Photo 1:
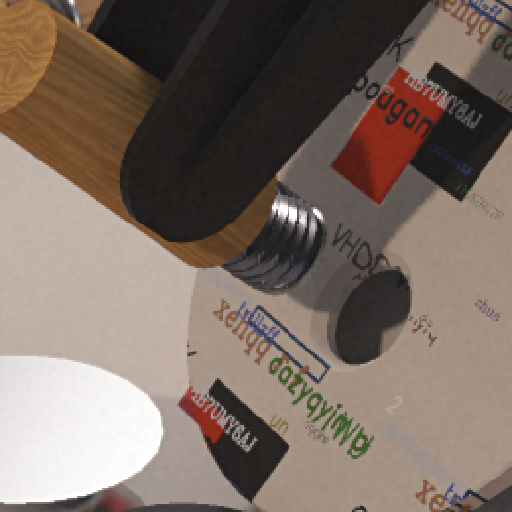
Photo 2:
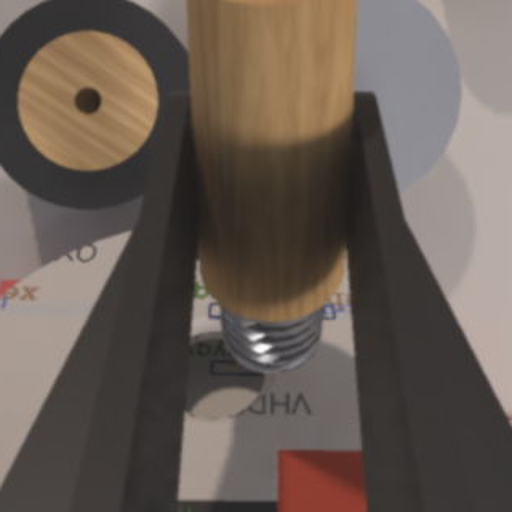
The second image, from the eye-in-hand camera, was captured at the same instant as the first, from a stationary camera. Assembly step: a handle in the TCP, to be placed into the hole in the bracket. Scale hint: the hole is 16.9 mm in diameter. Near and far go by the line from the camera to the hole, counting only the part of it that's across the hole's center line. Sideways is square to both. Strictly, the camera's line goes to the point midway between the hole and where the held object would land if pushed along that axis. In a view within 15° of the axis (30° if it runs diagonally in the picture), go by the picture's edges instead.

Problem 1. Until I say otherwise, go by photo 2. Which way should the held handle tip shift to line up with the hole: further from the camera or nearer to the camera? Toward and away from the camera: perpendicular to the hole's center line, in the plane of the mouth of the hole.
Further

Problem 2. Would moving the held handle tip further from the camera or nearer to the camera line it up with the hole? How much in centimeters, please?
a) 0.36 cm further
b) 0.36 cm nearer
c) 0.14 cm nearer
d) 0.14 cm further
d

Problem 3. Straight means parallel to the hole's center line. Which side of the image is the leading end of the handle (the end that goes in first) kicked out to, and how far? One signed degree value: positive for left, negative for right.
-2°

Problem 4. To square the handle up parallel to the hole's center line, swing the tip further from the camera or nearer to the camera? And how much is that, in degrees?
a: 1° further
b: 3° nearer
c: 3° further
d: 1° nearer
b

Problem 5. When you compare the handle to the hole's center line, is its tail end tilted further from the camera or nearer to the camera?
Nearer

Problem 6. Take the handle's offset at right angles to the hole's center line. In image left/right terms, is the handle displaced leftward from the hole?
No

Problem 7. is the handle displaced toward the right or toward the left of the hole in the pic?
toward the right

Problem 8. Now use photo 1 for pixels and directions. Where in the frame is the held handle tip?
(290, 251)

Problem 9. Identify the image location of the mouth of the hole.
(360, 310)

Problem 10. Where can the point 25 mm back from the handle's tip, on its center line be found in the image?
(187, 181)

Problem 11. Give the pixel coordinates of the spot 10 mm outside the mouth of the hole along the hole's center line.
(319, 285)

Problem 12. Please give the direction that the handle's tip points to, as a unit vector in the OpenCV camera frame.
[0.60, 0.36, 0.71]

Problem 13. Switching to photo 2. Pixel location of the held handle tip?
(272, 331)

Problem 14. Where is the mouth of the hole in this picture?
(214, 365)

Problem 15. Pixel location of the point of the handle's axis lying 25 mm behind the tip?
(272, 220)

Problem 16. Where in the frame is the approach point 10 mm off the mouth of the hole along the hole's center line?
(213, 326)

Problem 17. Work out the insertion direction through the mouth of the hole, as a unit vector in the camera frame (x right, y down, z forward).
[-0.03, 0.79, 0.61]

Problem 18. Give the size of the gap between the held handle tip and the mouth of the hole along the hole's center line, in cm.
1.07

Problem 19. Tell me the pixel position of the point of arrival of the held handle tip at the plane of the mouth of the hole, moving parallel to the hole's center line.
(270, 372)

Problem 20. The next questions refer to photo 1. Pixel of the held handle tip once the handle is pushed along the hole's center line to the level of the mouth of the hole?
(334, 278)
